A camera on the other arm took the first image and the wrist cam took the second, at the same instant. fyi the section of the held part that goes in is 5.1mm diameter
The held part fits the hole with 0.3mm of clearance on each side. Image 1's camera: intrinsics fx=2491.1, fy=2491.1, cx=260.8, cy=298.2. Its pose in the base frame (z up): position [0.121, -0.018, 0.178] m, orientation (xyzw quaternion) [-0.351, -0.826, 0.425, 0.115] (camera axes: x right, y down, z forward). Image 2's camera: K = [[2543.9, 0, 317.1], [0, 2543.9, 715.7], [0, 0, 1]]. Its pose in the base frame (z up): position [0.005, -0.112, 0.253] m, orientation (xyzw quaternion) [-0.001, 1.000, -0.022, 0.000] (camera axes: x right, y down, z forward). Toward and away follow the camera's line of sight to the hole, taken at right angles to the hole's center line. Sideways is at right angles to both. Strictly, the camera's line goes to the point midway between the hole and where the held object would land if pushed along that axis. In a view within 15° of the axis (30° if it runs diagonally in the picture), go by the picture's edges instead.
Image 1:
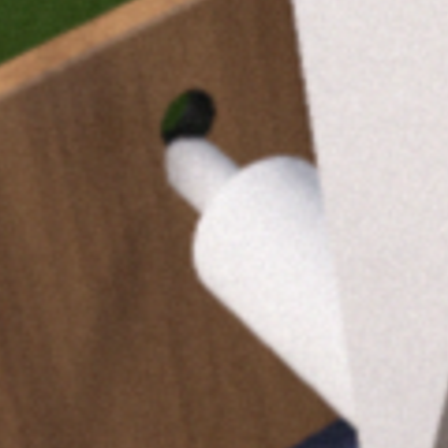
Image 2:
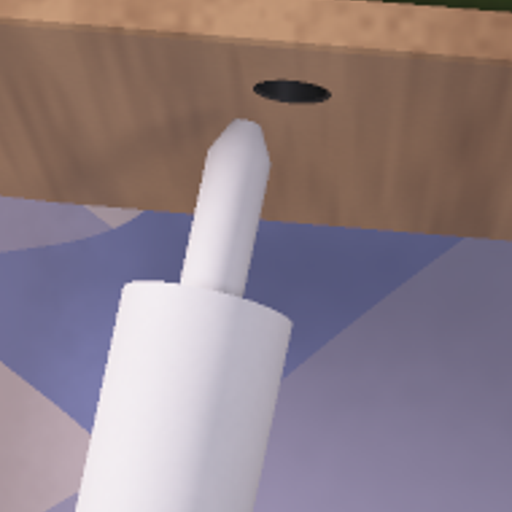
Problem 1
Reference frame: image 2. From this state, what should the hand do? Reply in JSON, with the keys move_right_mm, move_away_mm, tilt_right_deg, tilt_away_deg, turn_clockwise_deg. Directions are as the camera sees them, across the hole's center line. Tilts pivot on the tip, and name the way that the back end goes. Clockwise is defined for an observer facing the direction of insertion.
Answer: {"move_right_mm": 3.4, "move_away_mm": -0.6, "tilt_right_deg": 7, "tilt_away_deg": 0, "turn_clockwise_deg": 0}
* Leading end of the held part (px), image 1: (177, 152)
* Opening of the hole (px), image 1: (188, 120)
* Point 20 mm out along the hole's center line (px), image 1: (326, 210)
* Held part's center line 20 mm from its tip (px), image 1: (294, 256)
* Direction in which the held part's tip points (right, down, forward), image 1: [-0.52, -0.48, 0.71]
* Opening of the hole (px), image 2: (292, 92)
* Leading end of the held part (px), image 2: (246, 124)
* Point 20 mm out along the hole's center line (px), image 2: (270, 339)
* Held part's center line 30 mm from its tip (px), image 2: (169, 488)
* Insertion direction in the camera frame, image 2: [0.08, -1.00, 0.04]
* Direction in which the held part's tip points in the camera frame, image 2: [0.20, -0.98, 0.04]
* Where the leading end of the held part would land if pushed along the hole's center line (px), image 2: (249, 90)
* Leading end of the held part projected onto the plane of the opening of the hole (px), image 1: (159, 140)
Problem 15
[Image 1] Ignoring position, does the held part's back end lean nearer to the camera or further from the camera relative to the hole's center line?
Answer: Nearer
